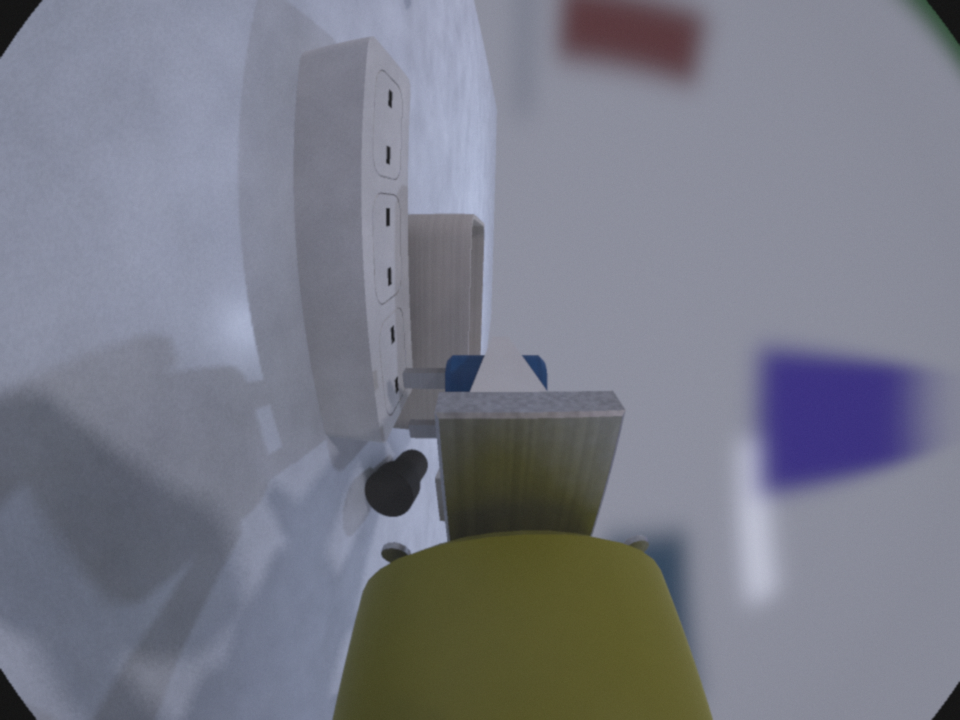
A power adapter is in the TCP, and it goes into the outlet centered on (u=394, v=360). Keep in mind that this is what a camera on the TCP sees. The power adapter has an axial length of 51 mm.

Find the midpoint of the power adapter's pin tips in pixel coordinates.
(406, 404)
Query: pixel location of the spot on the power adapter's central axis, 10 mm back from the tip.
(432, 404)
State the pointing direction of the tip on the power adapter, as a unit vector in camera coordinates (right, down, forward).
[-1.00, 0.00, 0.00]
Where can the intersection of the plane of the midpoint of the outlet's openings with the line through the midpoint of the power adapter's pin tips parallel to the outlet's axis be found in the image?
(387, 403)
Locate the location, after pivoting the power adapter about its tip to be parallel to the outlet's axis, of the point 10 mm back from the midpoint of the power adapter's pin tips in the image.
(432, 406)
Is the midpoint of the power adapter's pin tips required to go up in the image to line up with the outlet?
Yes
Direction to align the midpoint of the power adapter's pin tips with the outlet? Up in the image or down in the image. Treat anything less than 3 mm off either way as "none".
Up
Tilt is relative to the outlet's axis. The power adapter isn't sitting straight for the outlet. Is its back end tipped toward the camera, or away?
Away
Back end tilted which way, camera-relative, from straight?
Away from the camera.
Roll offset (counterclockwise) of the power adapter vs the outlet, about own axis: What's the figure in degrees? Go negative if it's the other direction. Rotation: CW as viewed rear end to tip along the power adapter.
0
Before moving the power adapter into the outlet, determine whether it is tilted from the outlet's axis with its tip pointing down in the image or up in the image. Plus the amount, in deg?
Down, 3°
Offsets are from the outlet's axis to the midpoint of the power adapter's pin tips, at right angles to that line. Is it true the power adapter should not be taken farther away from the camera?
No
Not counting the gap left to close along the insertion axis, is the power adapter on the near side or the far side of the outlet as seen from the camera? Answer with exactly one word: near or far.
near
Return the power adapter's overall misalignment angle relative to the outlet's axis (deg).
4°
